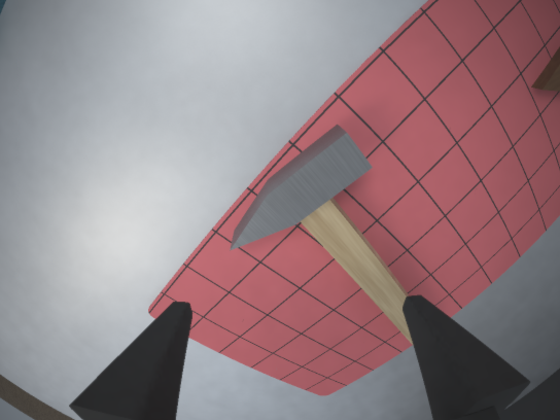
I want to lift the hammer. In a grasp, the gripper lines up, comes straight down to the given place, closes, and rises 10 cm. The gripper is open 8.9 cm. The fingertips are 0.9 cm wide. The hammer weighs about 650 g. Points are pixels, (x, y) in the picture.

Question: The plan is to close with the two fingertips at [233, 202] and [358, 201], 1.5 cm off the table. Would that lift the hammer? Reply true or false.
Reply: false
